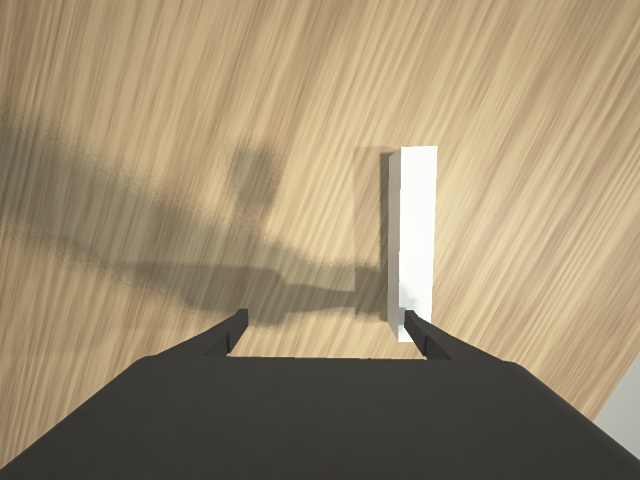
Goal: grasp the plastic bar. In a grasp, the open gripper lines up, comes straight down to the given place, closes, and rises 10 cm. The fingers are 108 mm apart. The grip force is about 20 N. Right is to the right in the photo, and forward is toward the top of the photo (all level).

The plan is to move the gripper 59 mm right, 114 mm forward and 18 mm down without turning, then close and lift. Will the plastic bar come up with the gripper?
Yes
